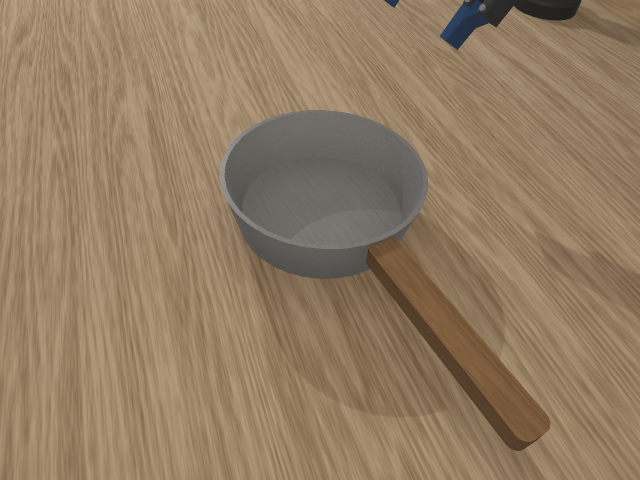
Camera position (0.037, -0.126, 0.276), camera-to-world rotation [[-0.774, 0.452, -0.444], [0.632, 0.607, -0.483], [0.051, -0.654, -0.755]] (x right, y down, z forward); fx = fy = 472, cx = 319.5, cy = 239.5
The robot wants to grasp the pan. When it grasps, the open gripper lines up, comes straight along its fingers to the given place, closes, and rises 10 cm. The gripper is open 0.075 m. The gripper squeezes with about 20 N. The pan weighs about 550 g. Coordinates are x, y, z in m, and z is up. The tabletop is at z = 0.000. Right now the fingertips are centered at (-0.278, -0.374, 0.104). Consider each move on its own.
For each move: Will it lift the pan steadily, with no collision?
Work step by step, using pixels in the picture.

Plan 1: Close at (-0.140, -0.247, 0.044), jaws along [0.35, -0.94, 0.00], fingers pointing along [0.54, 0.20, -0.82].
Open fingertips: (344, 214) and (447, 261)
Their height above the table: 0.044 m
Way in: clear.
The fingers overlap it by 0.007 m from their tips.
Width at the pads: 0.007 m
Once gripped, the pads press on it about 25° from head-on.
Weight: about 550 g
Center of mass: (329, 206)
That's more twist than the pads can resist.
Answer: No.

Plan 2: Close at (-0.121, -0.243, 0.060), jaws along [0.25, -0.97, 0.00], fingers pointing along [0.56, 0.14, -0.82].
Open fingertips: (331, 211) and (435, 269)
Their height above the table: 0.060 m
Way in: clear.
Between the pads: nothing. They close 0.014 m short of it.
Answer: No.
